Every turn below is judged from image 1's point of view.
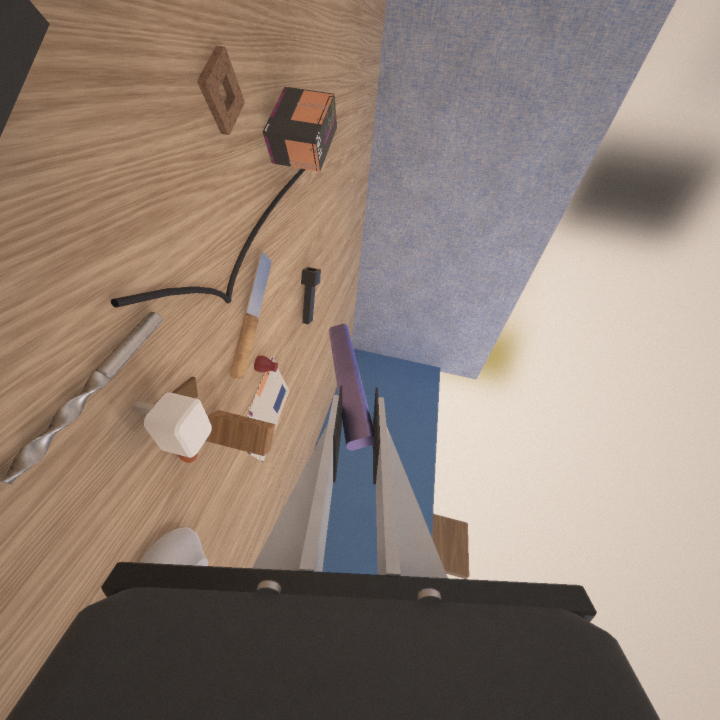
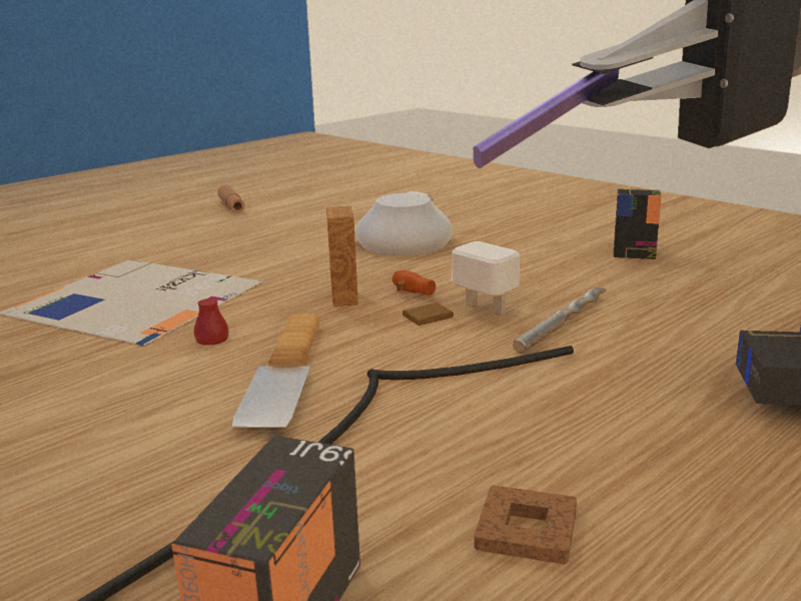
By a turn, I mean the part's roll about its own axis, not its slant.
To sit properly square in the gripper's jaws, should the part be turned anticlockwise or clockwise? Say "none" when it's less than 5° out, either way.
clockwise

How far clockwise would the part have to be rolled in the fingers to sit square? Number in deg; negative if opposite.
15
